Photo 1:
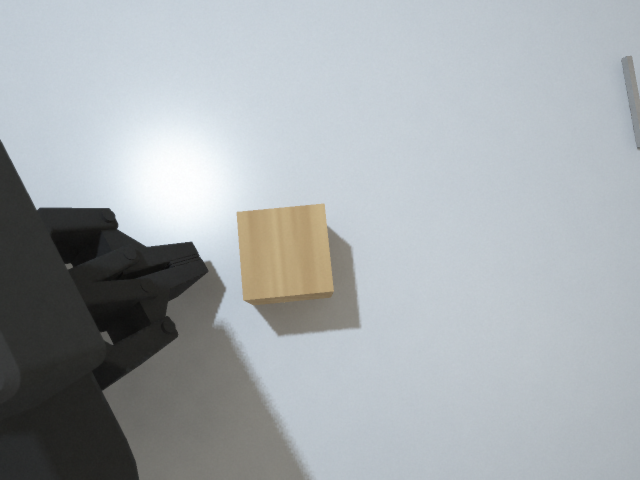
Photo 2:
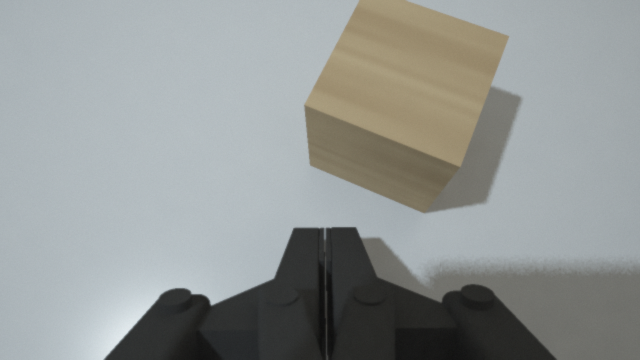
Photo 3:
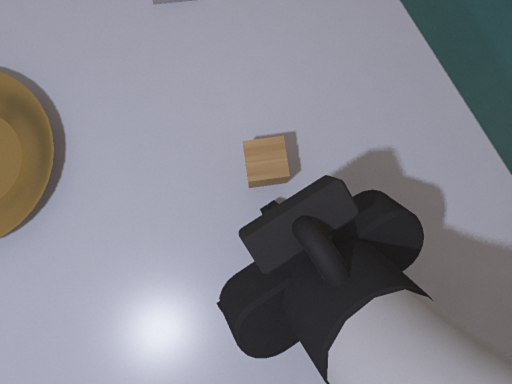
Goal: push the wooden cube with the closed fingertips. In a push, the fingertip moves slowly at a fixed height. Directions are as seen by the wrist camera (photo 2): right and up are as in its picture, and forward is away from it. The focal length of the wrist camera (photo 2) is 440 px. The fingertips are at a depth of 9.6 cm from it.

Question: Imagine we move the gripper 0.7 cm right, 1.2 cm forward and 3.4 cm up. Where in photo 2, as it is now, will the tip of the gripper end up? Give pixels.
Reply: (354, 124)

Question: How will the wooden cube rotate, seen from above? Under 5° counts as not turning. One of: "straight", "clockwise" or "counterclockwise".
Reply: clockwise

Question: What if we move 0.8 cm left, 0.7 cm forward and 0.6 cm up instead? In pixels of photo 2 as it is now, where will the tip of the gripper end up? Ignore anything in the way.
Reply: (291, 243)

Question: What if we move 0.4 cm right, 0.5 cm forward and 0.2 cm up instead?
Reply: (343, 261)
